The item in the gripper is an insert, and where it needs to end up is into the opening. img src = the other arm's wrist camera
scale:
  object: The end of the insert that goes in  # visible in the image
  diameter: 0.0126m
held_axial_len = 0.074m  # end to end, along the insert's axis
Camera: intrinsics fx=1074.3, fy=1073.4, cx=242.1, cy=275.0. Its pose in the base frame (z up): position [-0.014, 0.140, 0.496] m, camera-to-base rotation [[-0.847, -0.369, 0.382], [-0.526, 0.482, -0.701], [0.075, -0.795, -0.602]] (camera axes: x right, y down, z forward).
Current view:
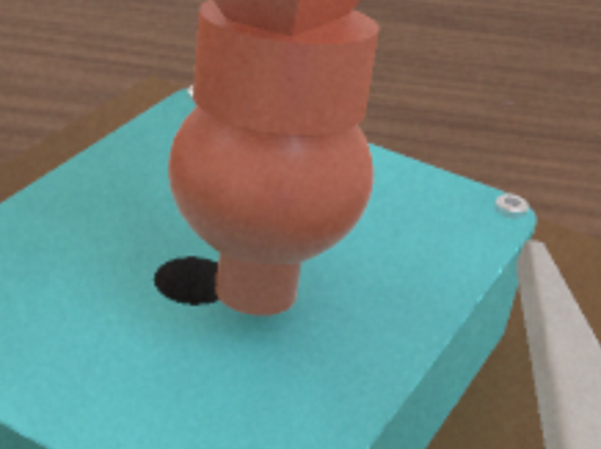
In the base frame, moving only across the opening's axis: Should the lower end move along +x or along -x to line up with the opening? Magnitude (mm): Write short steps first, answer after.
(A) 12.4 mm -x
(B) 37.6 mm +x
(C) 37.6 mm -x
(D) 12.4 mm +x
Move right ≈ -10.0 mm, along [-0.87, -0.50, 0.00]
Move farther from the camera ≈ 7.3 mm, along [0.50, -0.87, 0.00]
x: -10.0 × -0.87 + 7.3 × 0.5 = 12.4 mm
Final answer: D

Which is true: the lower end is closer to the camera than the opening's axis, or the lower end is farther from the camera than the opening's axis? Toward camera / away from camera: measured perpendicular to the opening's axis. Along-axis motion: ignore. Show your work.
Lower end at [255, 295], opening at [193, 280]
Gap along the axis ≈ 3.6 mm
Pushed straight in, it lands at [254, 313]
Its miss has a component of 28.3 px closer to the camera
Scale that way ≈ 3.9 px/mm
Offset = 28.3 / 3.9 = 7.3 mm
Final answer: Closer

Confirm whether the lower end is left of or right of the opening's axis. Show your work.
Lower end at [255, 295], opening at [193, 280]
Gap along the axis ≈ 3.6 mm
Pushed straight in, it lands at [254, 313]
Its miss has a component of 63.0 px right
Scale that way ≈ 6.3 px/mm
Offset = 63.0 / 6.3 = 10.0 mm
Final answer: Right

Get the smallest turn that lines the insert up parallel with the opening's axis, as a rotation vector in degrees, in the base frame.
[-8, -4, 0]

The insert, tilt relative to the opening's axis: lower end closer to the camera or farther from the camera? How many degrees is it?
Closer, 9°

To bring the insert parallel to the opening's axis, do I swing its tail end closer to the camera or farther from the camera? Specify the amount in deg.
Closer, 9°

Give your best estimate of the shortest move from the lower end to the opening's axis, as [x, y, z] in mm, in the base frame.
[12.3, -1.4, 0.0]

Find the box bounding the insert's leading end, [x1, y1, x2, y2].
[217, 276, 294, 315]

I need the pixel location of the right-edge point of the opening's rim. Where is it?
[233, 283]

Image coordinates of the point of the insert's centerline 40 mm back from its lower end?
[286, 41]

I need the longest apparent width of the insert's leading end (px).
77 px

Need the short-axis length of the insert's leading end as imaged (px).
37 px

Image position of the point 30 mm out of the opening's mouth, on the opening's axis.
[203, 115]

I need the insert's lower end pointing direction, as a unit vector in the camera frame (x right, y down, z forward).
[-0.10, 0.88, 0.47]

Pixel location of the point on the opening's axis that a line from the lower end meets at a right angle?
[194, 262]

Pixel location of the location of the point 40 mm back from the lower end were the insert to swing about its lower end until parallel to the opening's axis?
[280, 57]
